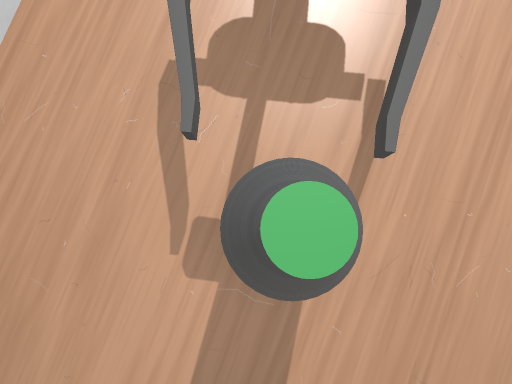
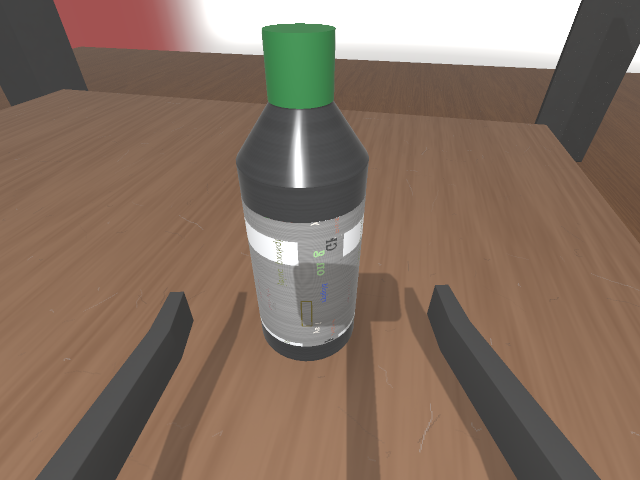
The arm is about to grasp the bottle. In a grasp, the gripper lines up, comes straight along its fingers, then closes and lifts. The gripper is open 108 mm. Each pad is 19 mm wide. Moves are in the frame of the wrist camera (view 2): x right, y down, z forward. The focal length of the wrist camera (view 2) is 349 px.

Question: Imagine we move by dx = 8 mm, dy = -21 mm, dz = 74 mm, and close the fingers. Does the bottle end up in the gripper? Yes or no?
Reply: Yes

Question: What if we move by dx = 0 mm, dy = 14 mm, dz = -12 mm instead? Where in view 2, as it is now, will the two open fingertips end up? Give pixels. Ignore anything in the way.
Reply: (177, 345) and (440, 337)

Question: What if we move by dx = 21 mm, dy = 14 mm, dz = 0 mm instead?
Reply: (237, 337) and (478, 330)

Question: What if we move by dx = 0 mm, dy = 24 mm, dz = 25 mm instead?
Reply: (207, 343) and (415, 336)

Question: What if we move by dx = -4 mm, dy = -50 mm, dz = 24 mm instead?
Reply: (198, 200) and (408, 196)

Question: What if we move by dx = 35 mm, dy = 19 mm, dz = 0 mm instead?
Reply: (267, 350) and (507, 342)

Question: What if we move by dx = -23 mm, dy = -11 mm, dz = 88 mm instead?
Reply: (203, 266) and (357, 263)

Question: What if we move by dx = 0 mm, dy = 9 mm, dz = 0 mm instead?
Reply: (189, 326) and (430, 319)

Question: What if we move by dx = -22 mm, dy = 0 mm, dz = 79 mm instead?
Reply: (200, 284) and (361, 279)
